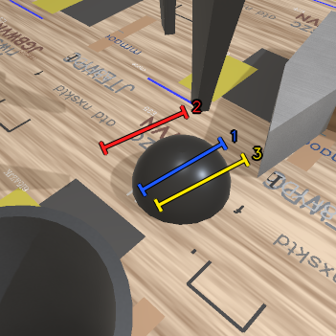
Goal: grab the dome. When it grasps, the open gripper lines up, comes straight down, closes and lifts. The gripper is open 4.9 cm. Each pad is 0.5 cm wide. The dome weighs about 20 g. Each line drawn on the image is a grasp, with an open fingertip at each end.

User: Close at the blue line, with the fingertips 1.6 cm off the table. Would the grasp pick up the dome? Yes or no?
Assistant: No
